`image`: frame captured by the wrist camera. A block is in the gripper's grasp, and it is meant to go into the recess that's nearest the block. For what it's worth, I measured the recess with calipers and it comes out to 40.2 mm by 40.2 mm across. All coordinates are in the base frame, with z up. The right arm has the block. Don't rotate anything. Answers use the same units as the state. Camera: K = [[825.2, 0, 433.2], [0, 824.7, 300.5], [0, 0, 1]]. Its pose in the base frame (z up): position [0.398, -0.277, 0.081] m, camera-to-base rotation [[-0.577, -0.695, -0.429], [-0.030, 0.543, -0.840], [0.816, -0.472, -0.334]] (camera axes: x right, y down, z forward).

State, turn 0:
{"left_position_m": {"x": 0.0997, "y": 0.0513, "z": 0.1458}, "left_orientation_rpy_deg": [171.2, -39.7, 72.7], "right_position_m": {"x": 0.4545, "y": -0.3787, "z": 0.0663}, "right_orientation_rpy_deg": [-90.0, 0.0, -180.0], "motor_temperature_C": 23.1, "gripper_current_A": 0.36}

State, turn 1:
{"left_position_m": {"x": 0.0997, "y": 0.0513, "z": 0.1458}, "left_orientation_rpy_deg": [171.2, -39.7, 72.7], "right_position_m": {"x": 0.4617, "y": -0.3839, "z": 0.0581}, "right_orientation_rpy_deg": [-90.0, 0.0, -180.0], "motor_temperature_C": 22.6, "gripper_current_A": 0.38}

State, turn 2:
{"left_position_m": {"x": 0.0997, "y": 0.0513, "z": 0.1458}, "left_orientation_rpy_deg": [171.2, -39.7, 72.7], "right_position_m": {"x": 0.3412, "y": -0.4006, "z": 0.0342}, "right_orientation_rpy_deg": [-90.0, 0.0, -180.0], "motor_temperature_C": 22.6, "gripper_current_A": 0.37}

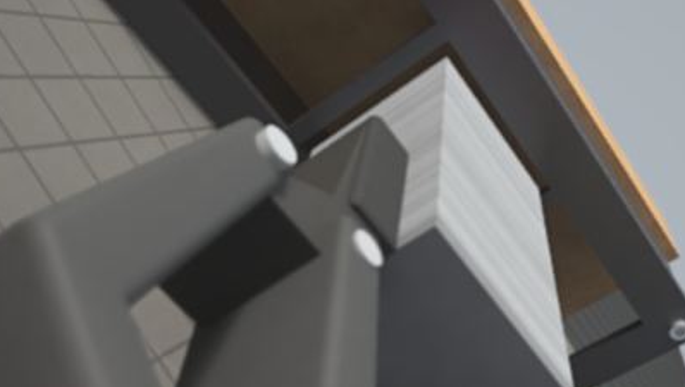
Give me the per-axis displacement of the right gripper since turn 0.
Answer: {"x": -0.1133, "y": -0.0219, "z": -0.0321}
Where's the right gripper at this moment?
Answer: {"x": 0.3412, "y": -0.4006, "z": 0.0342}
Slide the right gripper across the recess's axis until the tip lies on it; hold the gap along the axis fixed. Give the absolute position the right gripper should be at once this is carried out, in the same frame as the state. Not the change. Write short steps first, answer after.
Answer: Now at {"x": 0.3412, "y": -0.4006, "z": 0.0342}
Move by {"x": 0.0000, "y": 0.0000, "z": -0.0003}
x: 0.3412 + 0.0000 = 0.3412
y: -0.4006 + 0.0000 = -0.4006
z: 0.0342 - 0.0003 = 0.0339
Answer: {"x": 0.3412, "y": -0.4006, "z": 0.0339}
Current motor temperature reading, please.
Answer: 22.6 C
